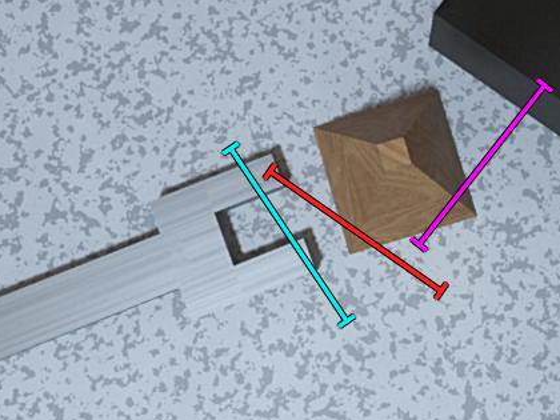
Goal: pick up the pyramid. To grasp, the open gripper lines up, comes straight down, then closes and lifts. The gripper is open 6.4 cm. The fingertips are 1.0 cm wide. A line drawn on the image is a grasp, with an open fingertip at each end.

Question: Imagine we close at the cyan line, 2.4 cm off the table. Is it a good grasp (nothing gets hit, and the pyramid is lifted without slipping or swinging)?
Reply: No
